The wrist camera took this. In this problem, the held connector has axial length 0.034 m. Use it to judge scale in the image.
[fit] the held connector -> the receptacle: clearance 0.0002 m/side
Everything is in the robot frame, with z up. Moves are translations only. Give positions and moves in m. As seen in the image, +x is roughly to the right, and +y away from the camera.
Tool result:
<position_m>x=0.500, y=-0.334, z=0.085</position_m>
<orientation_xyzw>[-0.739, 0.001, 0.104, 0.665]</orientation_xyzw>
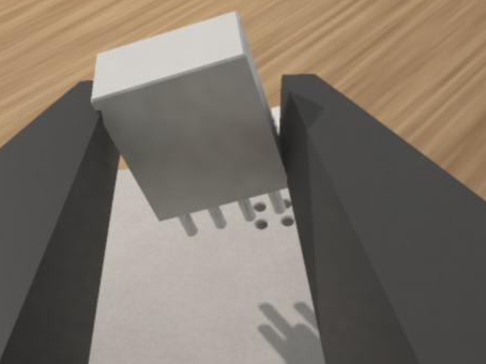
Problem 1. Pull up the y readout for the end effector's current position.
-0.334
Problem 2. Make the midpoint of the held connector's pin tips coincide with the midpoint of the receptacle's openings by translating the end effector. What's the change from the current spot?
x=0.010, y=0.013, z=-0.013
